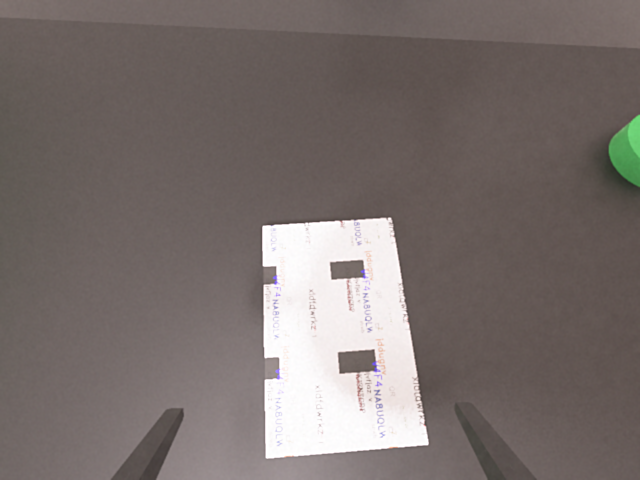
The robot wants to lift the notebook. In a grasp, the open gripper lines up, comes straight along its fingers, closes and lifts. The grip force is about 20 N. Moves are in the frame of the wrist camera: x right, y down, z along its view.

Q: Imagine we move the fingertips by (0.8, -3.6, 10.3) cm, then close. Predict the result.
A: It's held firmly, and lifts cleanly.

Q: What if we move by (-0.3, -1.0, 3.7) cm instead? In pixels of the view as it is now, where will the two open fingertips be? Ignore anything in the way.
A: (207, 352) and (419, 347)

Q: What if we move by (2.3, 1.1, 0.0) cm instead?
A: (246, 441) and (516, 435)

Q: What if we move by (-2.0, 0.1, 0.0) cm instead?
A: (127, 414) and (398, 408)

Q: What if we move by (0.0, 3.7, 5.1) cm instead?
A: (221, 436) and (417, 432)

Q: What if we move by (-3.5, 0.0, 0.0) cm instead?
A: (86, 411) and (357, 406)

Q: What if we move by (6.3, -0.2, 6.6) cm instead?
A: (345, 351) and (525, 347)

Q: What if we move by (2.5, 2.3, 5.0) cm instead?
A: (272, 411) and (468, 407)

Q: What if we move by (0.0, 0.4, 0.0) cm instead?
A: (183, 423) and (454, 417)
